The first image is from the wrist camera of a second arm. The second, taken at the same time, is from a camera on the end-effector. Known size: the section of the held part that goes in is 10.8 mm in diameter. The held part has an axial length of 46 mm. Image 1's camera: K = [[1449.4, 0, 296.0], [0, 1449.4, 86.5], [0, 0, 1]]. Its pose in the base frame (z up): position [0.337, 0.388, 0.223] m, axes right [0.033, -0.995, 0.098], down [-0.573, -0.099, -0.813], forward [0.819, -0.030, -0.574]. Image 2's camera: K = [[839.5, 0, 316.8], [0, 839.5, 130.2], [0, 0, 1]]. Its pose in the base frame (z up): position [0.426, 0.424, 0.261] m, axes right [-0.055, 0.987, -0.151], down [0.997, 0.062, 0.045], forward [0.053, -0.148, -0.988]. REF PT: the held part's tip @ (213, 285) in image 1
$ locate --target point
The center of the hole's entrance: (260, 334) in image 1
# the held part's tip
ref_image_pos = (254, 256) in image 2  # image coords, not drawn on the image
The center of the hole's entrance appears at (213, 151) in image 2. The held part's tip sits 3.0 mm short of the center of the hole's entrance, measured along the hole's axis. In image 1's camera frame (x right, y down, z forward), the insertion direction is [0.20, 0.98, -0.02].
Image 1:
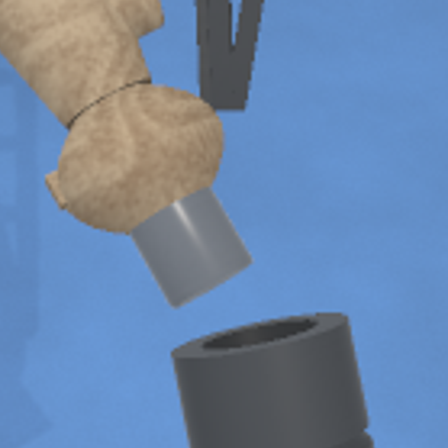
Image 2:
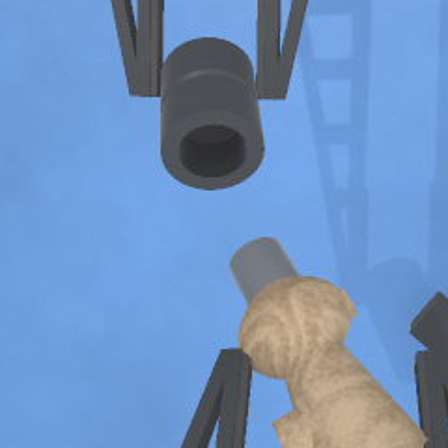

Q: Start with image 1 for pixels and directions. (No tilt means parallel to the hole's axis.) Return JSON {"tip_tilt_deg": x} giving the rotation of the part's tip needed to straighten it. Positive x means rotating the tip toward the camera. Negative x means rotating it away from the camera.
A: {"tip_tilt_deg": -9}

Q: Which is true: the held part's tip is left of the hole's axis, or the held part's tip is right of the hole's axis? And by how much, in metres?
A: left, 0.004 m

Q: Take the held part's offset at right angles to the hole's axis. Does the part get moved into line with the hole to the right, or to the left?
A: right

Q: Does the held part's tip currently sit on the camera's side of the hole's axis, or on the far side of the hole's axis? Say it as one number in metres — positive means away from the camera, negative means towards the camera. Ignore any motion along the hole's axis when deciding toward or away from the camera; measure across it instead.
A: 0.024

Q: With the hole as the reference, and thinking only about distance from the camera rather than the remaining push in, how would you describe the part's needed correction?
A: Closer to the camera
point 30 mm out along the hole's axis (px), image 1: (200, 31)
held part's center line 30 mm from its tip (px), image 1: (84, 61)
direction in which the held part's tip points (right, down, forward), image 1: [0.51, 0.85, -0.14]
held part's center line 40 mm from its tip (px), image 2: (360, 445)
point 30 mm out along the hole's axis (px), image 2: (222, 286)
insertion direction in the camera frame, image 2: [-0.14, -0.62, 0.77]
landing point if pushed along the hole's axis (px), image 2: (253, 244)
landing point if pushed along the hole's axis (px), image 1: (218, 311)

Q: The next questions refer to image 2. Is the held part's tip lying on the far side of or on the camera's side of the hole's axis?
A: far side

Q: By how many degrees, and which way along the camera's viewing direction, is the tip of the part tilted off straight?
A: 8° toward the camera
